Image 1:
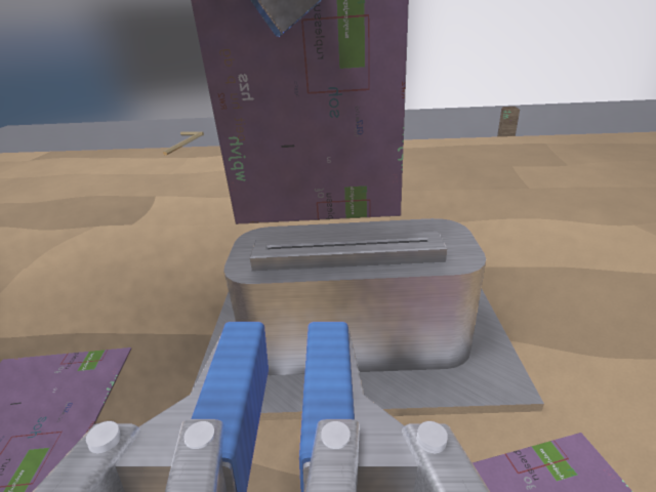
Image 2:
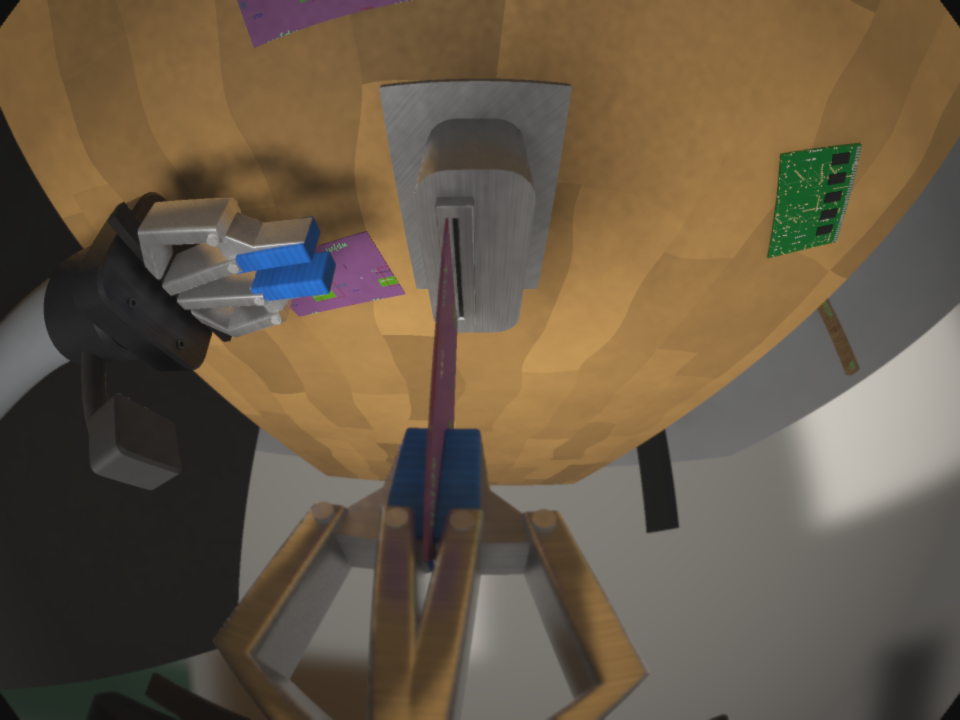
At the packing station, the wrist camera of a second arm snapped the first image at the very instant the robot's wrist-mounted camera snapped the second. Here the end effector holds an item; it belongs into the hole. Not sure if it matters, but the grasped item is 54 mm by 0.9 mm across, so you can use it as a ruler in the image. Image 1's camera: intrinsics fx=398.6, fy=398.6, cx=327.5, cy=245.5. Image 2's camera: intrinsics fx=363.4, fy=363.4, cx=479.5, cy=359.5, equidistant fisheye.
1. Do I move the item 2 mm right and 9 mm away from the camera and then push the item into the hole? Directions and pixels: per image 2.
Yes. It's already straight, so go ahead.
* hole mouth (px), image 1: (346,243)
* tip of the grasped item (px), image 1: (317,219)
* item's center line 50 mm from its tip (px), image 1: (303,49)
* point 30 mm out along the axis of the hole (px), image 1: (343,158)
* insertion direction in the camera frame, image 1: [0.06, 0.86, 0.51]
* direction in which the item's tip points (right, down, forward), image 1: [0.06, 0.86, 0.51]
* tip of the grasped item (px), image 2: (452,279)
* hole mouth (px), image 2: (458,276)
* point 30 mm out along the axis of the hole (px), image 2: (455,343)
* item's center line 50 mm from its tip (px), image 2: (445,421)
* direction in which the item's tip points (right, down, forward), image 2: [0.00, -0.87, 0.49]
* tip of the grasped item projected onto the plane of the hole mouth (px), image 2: (453,258)
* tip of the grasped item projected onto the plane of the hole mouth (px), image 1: (319,246)
